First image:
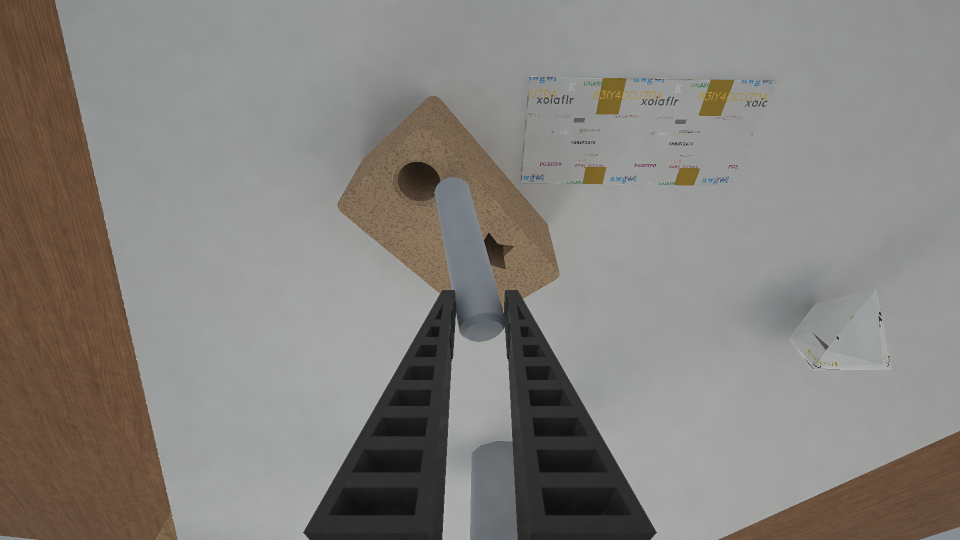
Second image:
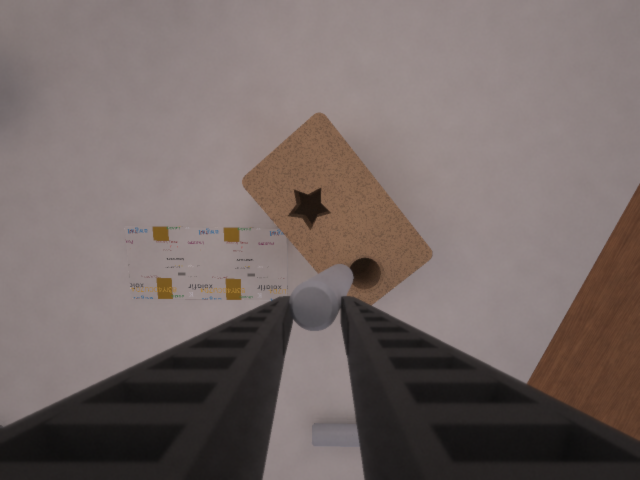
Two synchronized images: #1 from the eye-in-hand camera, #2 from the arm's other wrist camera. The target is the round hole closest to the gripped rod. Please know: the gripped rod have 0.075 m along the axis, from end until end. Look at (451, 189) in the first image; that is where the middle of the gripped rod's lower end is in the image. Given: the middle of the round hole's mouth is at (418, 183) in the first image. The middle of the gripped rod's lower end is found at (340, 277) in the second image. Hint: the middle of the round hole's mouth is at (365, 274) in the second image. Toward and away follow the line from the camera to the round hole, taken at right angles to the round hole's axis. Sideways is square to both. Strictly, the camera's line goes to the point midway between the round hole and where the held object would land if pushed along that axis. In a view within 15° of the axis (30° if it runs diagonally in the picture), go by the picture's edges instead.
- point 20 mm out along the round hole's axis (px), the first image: (412, 205)
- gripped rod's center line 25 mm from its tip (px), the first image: (460, 226)
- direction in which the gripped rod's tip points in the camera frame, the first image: [-0.18, -0.73, 0.66]
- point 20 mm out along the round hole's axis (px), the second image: (371, 284)
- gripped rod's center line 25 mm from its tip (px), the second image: (334, 283)
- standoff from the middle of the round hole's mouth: 0.6 cm
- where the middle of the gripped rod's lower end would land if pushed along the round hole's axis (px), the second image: (339, 274)
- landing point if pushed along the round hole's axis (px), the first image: (452, 183)

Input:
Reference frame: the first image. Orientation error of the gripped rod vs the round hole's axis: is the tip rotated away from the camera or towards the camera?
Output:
towards

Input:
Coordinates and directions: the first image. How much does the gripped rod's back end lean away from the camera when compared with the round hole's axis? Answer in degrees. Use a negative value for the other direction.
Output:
7

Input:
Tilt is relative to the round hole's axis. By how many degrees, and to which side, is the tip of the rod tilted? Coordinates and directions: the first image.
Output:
13° to the left

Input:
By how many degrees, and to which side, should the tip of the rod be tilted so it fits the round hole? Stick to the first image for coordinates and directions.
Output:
13° to the right

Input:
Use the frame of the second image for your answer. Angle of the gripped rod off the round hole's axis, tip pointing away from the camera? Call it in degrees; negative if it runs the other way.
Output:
13

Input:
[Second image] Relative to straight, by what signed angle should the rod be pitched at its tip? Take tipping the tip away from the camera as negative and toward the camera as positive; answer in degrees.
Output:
+13°
